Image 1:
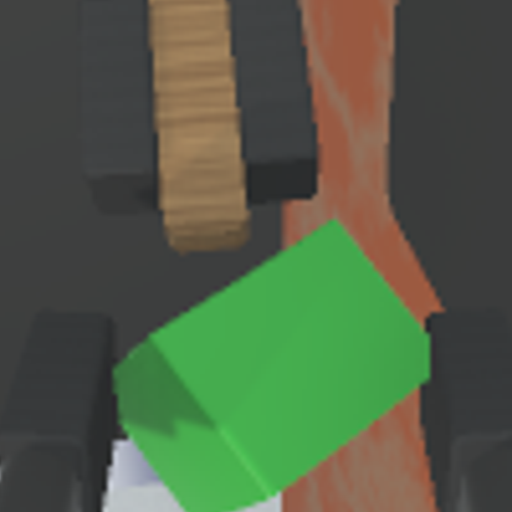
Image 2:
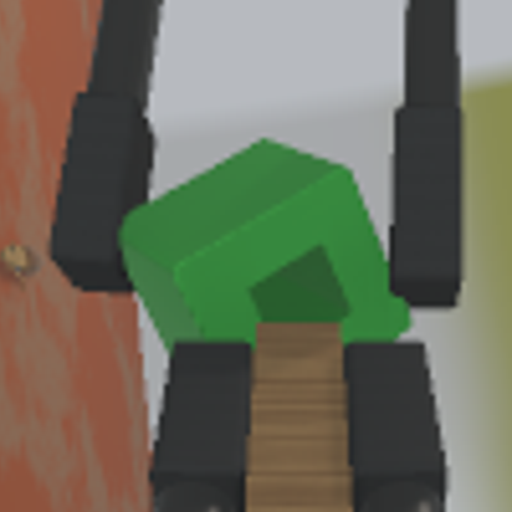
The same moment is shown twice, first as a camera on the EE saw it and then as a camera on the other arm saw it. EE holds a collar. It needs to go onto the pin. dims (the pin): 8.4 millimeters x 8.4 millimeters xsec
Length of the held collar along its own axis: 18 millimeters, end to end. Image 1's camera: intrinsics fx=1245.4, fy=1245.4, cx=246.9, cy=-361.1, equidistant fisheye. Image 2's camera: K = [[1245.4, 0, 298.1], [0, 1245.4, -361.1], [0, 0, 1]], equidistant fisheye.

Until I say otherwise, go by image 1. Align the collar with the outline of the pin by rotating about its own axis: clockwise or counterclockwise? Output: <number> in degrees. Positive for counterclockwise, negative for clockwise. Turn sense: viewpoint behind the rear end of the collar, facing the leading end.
20
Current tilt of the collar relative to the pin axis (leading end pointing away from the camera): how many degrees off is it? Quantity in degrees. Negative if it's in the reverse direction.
-11
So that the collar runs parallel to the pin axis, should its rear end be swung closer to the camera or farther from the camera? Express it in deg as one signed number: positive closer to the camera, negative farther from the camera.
11
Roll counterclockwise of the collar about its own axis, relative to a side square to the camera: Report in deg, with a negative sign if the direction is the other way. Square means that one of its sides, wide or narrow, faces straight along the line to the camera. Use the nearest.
-24
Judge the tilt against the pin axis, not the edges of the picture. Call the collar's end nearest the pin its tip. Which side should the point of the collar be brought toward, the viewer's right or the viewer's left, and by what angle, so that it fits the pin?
The viewer's right, 30°
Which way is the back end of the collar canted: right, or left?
It's canted right.
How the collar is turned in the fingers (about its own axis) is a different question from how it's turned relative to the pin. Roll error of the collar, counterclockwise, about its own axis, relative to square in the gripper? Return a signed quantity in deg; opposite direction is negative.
-25
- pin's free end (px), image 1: [208, 241]
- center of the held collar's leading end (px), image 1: [210, 306]
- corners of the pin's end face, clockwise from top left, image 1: [175, 235], [237, 230], [239, 247], [180, 252]
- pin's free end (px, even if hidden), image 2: [298, 350]
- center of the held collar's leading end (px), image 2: [301, 301]
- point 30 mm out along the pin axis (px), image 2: [298, 223]
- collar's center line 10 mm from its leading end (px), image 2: [256, 277]
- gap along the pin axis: 7.4 mm
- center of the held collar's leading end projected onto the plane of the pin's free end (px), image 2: [301, 337]
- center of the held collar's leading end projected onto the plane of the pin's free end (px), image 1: [204, 237]
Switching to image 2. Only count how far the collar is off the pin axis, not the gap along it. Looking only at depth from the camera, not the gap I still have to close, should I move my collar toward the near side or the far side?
Toward the far side.
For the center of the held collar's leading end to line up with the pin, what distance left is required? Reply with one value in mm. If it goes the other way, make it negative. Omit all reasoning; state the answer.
0.3
